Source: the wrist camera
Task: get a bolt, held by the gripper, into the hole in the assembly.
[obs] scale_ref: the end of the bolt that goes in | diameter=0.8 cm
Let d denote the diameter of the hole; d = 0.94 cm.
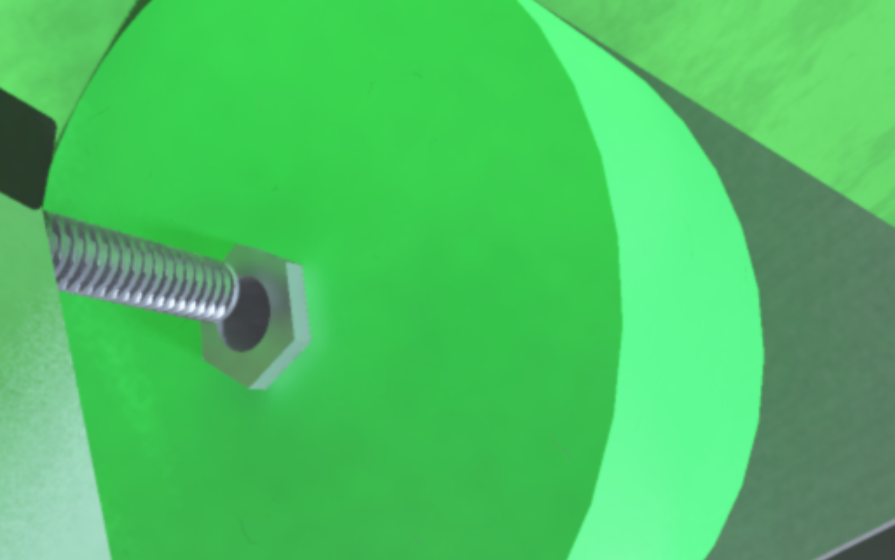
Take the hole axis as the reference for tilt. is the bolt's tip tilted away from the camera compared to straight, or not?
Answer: yes
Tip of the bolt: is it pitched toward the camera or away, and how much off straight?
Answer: Away, 3.7°
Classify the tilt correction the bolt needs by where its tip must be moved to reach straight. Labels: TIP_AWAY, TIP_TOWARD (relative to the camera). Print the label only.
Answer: TIP_TOWARD
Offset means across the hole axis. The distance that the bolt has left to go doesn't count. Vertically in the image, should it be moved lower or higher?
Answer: Lower
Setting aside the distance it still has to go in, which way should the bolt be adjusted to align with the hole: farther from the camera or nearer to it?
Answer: Nearer
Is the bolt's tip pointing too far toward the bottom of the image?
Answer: Yes
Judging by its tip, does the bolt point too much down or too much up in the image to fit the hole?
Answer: down
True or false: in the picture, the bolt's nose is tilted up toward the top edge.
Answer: False
